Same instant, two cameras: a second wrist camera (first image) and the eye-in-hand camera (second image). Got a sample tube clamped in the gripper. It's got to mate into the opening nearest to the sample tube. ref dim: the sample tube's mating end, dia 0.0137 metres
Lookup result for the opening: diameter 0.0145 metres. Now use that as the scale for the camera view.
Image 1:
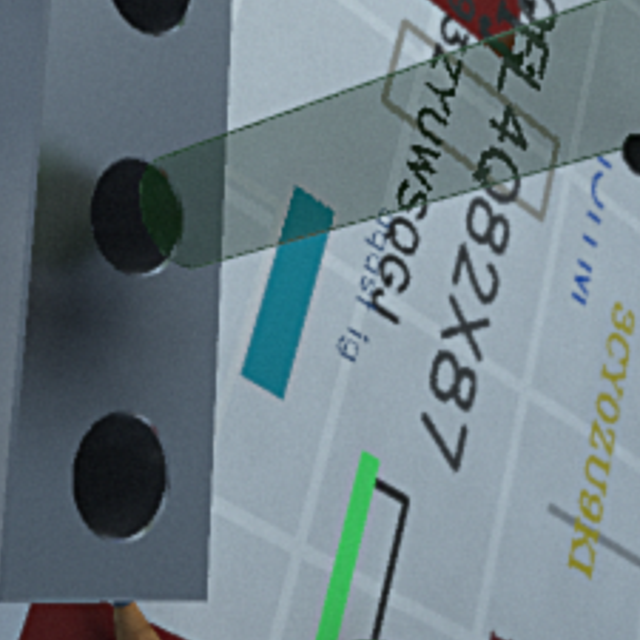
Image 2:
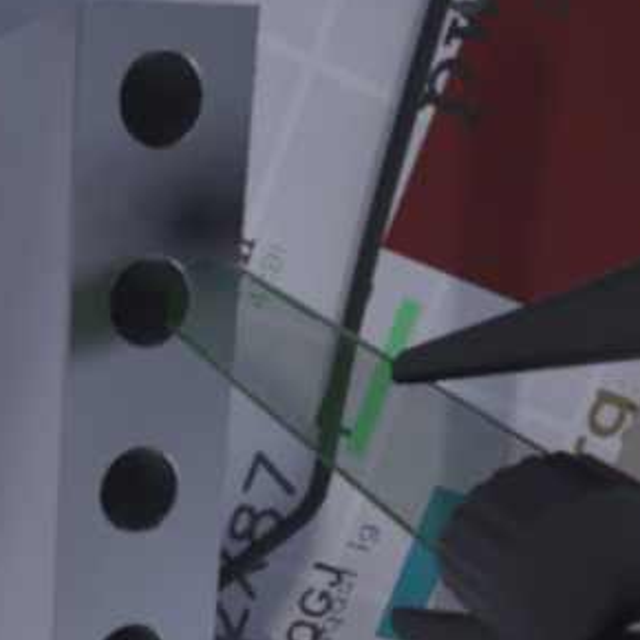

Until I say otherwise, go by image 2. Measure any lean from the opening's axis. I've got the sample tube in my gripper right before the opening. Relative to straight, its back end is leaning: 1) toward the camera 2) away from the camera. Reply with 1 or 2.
1

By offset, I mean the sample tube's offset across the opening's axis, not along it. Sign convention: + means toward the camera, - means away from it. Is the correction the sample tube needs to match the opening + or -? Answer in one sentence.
The correction is +.

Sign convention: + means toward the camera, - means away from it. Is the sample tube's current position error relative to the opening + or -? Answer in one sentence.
The error is -.

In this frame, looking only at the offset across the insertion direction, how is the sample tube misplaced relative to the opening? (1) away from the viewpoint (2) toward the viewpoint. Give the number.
1

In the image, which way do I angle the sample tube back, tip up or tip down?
Tip down

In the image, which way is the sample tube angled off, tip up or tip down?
Tip up
